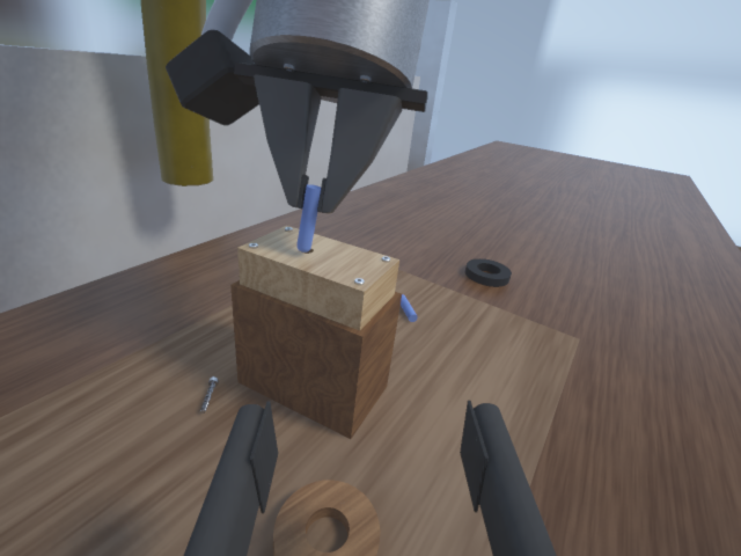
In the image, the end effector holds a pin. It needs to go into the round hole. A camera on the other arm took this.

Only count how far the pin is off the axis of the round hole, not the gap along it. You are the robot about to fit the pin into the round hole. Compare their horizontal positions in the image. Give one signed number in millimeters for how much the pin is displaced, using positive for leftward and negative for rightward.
+1.7 mm
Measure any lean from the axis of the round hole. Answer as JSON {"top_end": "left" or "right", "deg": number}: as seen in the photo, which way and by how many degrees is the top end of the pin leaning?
{"top_end": "right", "deg": 7.9}
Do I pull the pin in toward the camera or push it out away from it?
Push it out away from the camera, 6.5 mm.
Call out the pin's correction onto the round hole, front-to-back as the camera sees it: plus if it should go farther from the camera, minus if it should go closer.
+6.5 mm
